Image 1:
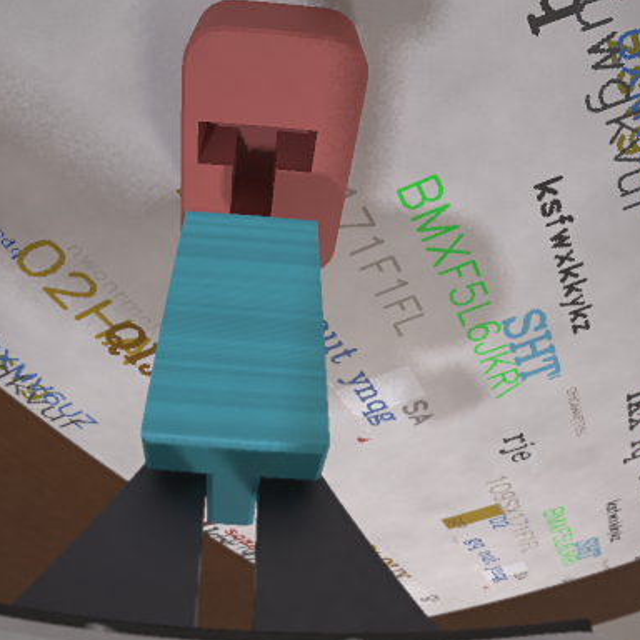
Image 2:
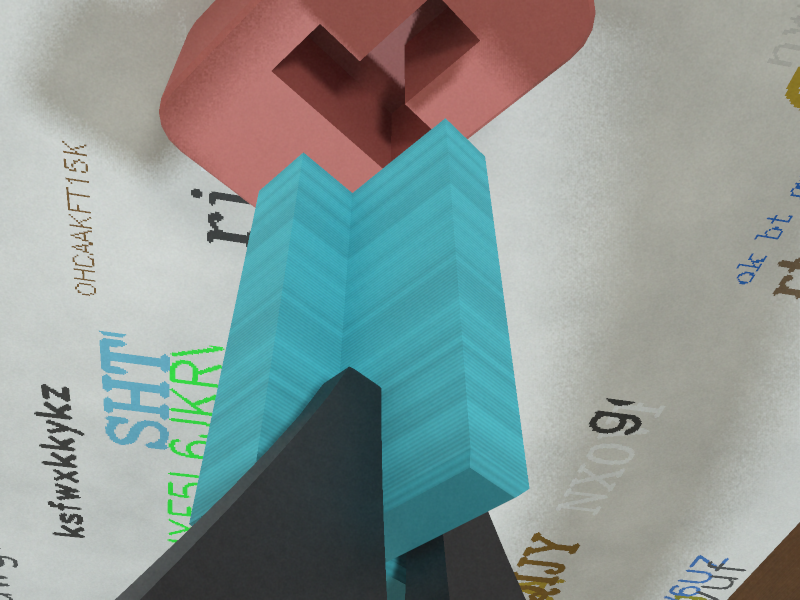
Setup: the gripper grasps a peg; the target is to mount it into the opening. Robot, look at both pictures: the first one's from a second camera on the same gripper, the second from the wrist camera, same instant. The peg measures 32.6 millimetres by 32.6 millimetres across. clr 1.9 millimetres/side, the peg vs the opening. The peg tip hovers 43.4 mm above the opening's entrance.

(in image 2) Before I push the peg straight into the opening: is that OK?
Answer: Yes. It's lined up and straight, so slide it straight in.
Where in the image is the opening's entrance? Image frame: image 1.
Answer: (253, 175)
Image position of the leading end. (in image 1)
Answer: (247, 263)
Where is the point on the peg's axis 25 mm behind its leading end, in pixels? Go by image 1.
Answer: (242, 330)
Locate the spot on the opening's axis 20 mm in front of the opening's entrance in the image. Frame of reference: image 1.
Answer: (250, 210)
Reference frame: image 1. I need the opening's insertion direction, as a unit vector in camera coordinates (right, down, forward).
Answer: [0.00, -0.73, 0.68]
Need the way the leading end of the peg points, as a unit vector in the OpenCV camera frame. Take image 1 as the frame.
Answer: [0.00, -0.73, 0.68]
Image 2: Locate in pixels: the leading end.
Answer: (393, 189)
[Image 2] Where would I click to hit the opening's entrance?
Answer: (393, 74)
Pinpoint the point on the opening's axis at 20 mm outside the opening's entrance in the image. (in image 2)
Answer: (392, 123)
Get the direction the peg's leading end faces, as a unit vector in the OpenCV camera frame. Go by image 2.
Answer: [0.00, -0.68, 0.73]
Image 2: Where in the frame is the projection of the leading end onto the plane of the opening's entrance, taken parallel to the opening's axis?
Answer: (394, 69)
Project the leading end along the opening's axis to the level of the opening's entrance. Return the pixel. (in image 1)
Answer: (254, 178)
